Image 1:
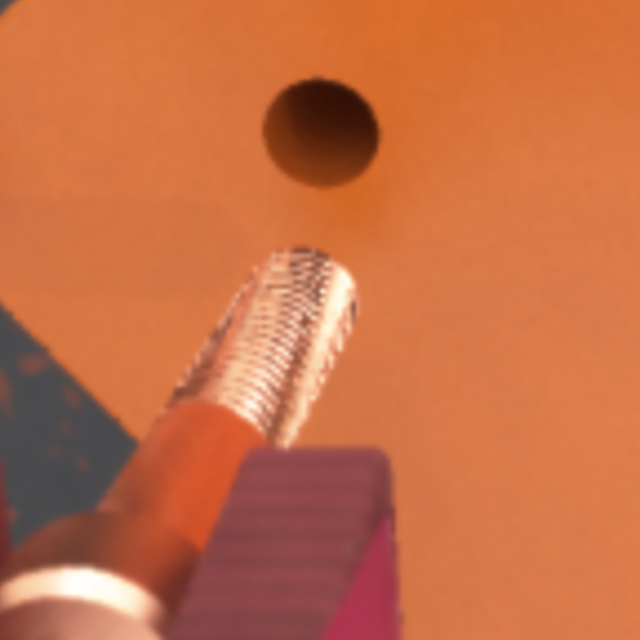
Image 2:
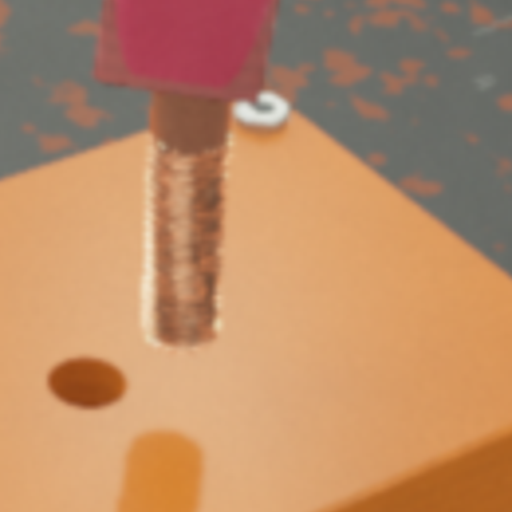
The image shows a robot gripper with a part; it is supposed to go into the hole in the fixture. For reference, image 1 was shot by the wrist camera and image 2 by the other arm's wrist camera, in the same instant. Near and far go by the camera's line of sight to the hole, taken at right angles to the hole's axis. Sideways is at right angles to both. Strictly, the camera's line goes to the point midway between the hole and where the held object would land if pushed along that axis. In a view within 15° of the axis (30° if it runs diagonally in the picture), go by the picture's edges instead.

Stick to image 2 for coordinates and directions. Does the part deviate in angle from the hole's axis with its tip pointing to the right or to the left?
right
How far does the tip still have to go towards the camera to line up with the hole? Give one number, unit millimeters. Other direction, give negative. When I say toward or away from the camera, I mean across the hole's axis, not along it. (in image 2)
-0.3
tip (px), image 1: [303, 297]
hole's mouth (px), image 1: [321, 133]
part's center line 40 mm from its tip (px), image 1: [124, 606]
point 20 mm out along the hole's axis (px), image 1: [256, 244]
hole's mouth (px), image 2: [87, 382]
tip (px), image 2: [179, 330]
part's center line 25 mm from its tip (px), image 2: [190, 130]
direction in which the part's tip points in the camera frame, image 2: [0.02, 0.79, 0.62]
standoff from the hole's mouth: 8.4 mm
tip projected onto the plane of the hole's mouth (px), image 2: [173, 392]
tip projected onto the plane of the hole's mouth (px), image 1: [327, 248]
